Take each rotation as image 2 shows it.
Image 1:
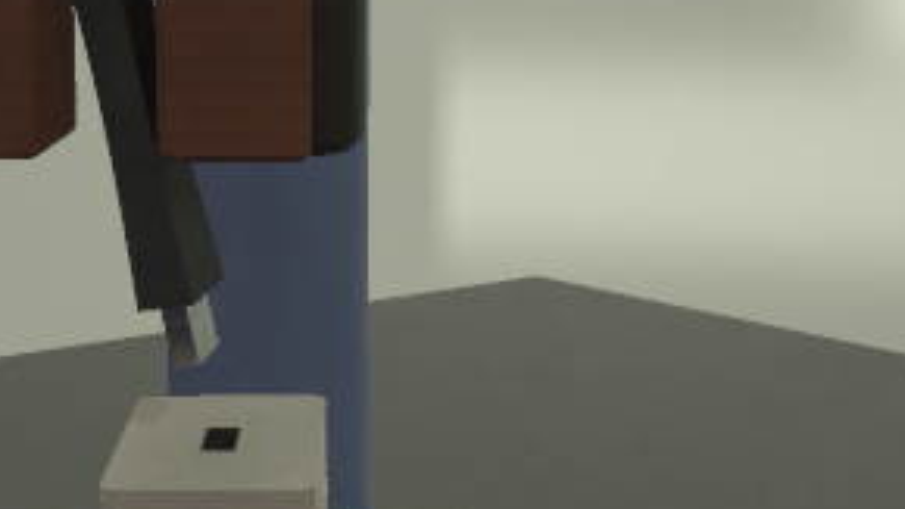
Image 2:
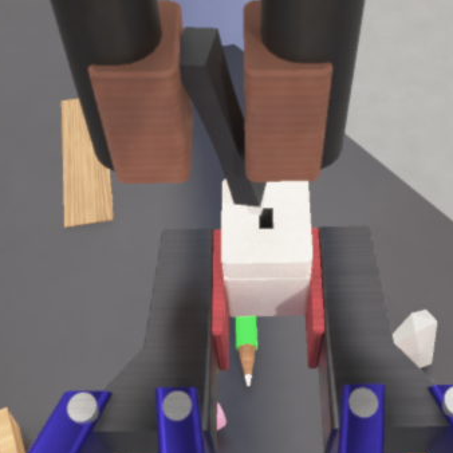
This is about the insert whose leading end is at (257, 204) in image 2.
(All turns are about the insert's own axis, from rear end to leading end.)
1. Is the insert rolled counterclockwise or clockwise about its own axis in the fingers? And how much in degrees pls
clockwise, 14.7°
